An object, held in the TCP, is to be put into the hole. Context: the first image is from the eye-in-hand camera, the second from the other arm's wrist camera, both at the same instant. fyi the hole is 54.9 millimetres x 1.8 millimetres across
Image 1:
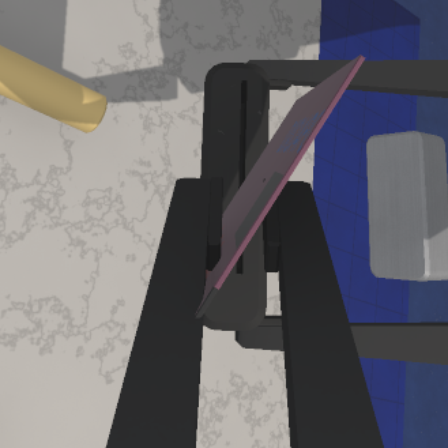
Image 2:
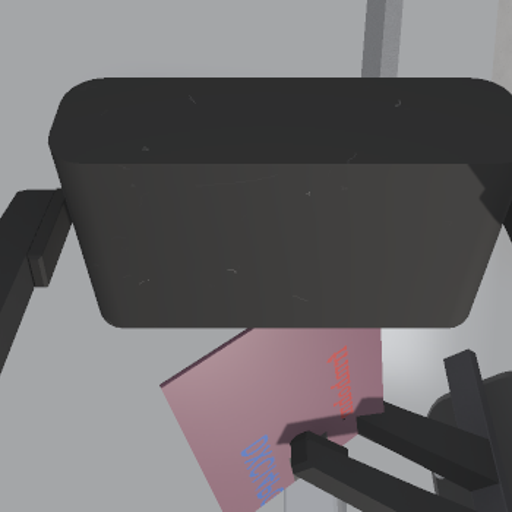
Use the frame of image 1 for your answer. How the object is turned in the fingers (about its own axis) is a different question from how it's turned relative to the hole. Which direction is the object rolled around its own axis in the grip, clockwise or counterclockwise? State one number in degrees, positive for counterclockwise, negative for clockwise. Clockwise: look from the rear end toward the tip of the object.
-31.7

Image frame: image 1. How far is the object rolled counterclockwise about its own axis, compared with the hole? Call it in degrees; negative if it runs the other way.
-31.7

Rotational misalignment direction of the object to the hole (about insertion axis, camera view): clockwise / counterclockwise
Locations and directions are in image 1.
clockwise

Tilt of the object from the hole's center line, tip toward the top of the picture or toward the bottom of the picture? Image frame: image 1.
up

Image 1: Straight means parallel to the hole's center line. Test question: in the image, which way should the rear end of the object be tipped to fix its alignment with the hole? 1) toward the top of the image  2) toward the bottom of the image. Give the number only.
1

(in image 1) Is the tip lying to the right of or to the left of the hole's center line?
right

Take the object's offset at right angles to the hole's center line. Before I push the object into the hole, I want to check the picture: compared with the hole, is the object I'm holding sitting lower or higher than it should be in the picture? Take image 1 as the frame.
lower
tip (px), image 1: (245, 181)
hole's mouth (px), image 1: (242, 173)
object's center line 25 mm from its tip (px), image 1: (249, 186)
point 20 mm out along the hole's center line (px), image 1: (243, 165)
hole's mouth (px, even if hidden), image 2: (263, 299)
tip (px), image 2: (275, 311)
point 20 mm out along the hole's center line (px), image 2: (263, 347)
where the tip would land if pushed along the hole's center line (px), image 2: (275, 304)
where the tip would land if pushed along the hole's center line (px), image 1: (245, 182)

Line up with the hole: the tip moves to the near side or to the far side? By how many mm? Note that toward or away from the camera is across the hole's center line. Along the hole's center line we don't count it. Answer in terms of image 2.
far side, 1.1 mm
